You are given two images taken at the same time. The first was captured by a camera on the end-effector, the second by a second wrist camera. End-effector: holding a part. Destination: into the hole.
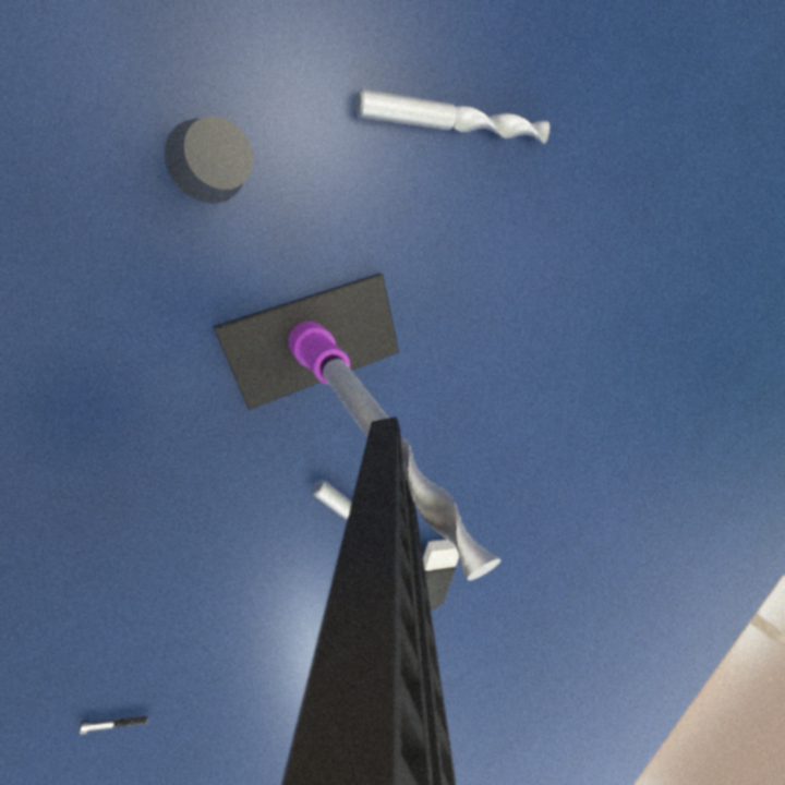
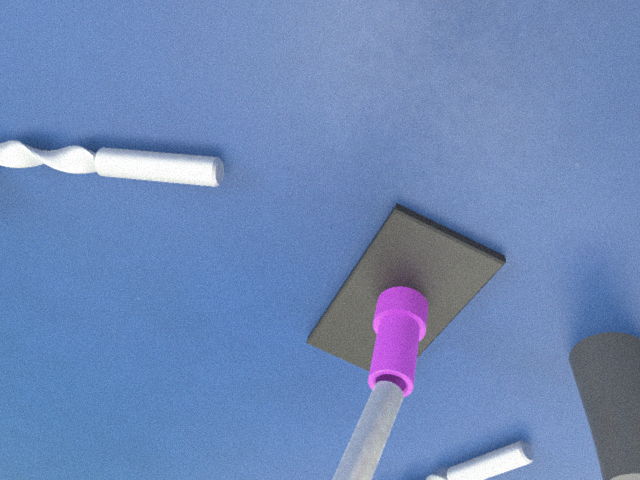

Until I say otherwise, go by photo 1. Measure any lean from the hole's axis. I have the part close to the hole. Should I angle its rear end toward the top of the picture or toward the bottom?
Top
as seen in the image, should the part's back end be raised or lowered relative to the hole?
it should be raised.
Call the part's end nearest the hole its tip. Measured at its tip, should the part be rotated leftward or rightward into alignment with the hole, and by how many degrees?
Rightward, 3°
